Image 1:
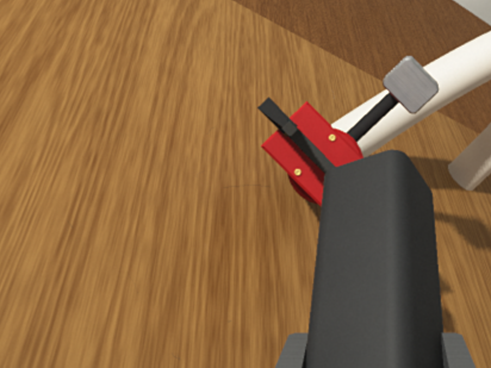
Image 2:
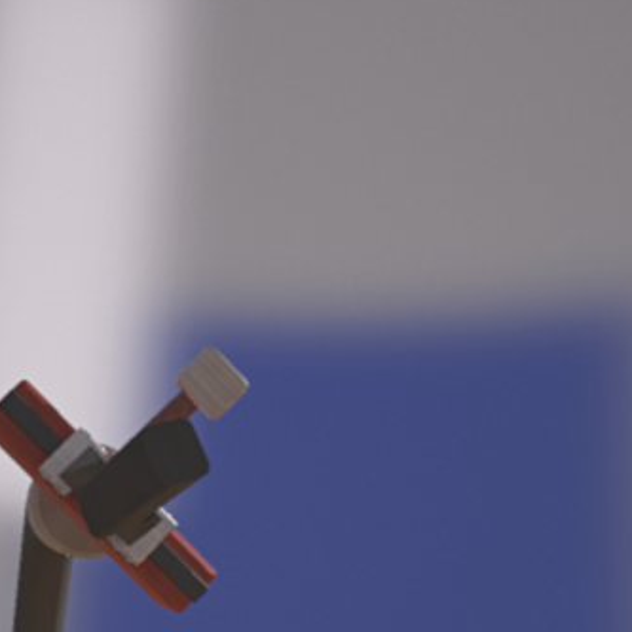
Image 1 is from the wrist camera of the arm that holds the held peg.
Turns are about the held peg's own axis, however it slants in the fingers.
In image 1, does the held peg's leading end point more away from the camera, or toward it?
away
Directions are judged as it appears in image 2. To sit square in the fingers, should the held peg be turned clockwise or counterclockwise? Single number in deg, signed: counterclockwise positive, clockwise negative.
26
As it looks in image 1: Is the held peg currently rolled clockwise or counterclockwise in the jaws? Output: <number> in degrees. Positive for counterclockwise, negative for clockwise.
26
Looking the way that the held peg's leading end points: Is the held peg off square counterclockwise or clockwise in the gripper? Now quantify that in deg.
26 degrees counterclockwise
